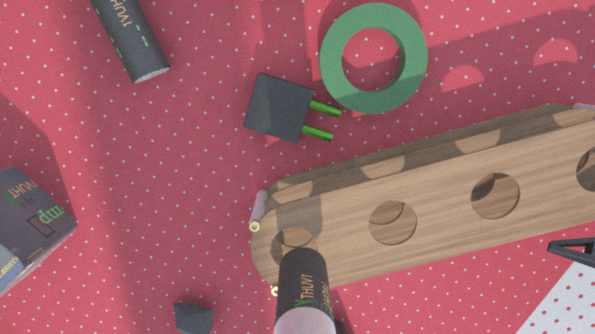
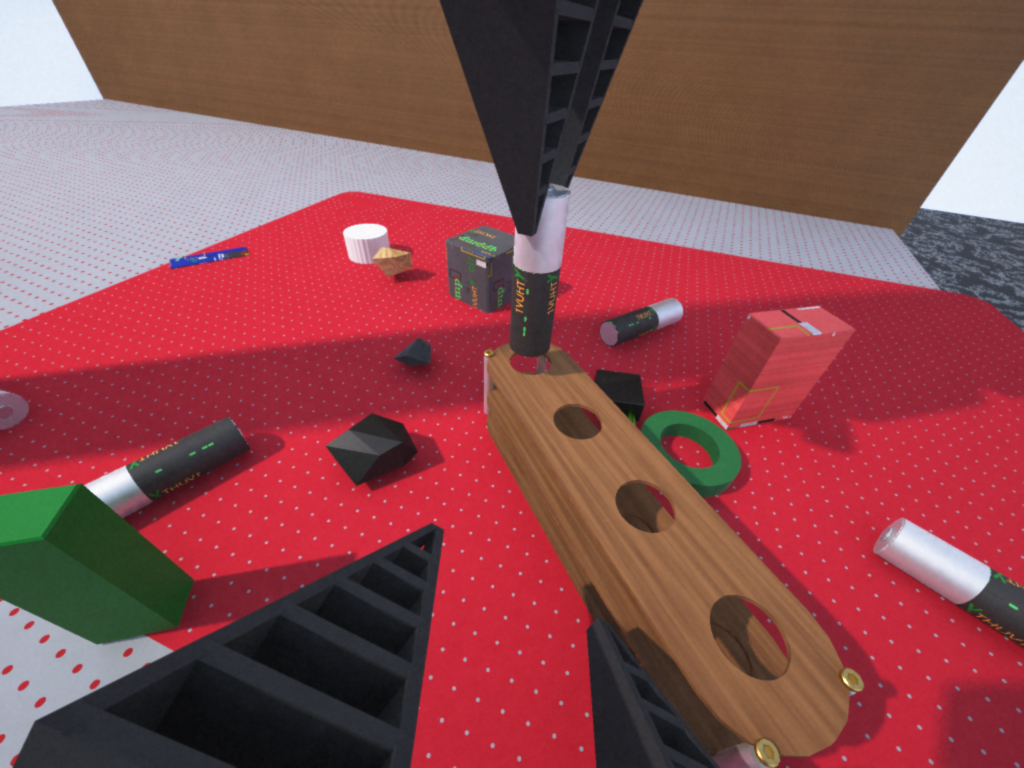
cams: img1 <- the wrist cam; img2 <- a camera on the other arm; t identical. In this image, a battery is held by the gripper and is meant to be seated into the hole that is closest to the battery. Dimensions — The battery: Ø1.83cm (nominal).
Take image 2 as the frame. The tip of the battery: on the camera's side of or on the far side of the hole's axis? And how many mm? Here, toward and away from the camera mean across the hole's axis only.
Camera's side, 3.9 mm
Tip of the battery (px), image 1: [302, 268]
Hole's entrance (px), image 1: [294, 249]
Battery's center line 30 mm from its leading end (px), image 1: [304, 315]
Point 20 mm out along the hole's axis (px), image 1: [293, 274]
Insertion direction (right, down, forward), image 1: [0.00, -0.26, 0.97]
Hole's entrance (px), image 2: [530, 361]
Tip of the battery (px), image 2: [529, 345]
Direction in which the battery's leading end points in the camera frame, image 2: [-0.05, 0.75, 0.66]
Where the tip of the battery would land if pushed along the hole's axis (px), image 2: [527, 366]
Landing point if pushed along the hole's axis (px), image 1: [302, 253]
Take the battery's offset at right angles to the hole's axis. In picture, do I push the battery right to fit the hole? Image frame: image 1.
No
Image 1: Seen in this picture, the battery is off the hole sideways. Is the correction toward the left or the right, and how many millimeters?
Toward the left, 3.5 mm
